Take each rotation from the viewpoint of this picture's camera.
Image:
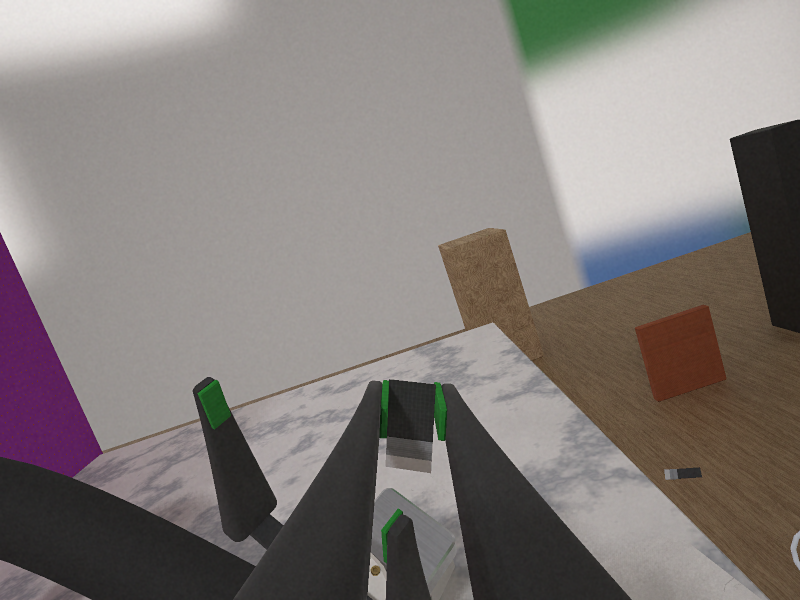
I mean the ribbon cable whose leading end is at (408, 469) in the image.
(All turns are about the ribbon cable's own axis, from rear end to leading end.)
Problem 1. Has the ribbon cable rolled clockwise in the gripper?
yes
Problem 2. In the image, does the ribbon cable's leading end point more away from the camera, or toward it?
away
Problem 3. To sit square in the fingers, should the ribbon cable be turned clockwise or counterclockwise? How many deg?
counterclockwise, 13°
